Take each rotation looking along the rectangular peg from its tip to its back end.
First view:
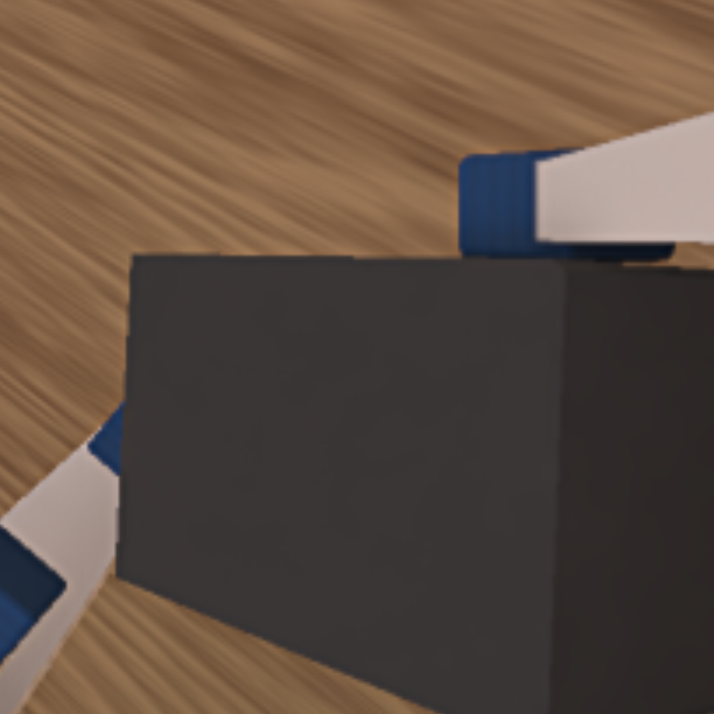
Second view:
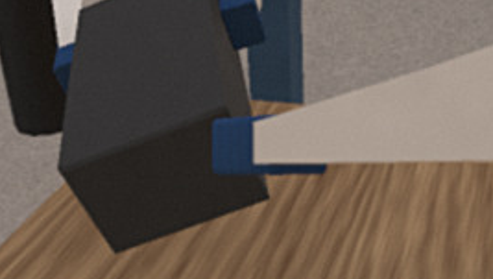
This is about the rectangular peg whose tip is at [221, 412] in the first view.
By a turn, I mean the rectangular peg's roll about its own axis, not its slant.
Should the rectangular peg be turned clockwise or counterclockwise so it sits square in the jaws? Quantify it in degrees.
clockwise, 3°
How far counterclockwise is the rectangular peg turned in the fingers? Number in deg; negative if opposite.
+3
